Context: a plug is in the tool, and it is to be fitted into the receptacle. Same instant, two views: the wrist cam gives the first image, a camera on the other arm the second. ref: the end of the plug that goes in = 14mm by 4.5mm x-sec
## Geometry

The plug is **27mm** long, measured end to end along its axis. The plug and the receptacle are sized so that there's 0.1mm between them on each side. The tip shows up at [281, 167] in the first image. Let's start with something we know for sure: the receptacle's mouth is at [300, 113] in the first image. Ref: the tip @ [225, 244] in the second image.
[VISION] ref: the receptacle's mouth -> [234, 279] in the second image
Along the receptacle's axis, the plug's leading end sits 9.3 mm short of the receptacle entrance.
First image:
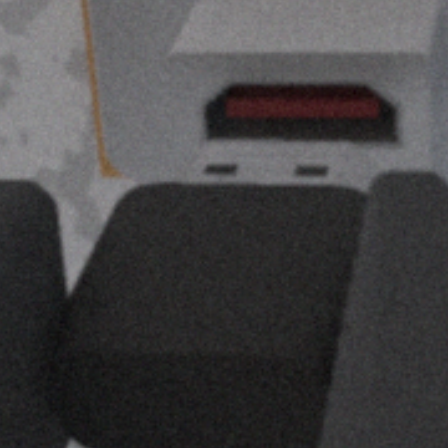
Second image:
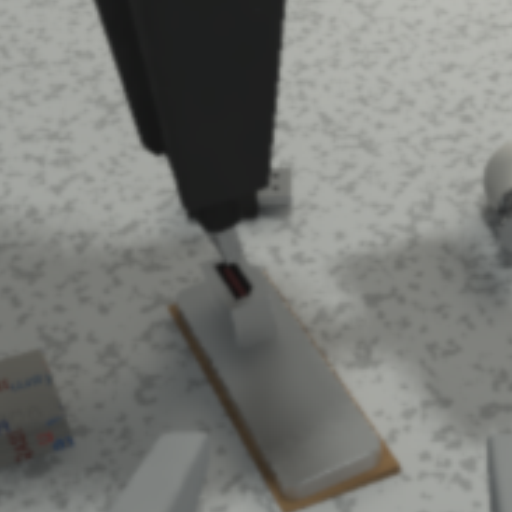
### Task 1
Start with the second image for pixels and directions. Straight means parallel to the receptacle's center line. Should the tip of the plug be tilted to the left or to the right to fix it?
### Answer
The tip should be tilted to the left.
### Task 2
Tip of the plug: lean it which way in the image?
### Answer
Left
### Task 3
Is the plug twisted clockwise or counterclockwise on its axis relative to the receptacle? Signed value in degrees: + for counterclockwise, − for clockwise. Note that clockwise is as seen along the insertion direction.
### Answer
1
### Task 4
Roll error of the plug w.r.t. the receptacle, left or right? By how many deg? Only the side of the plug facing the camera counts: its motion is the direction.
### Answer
1° right
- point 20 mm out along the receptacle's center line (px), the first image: [256, 239]
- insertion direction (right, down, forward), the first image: [0.10, -0.44, 0.89]
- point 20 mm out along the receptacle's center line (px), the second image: [215, 202]
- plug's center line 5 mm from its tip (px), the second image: [218, 225]
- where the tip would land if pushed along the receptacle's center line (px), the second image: [234, 279]
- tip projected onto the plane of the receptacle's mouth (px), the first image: [300, 113]
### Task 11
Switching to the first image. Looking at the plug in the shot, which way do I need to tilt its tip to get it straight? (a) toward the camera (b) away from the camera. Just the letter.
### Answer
b
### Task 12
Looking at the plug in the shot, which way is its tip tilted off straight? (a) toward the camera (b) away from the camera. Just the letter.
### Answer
a
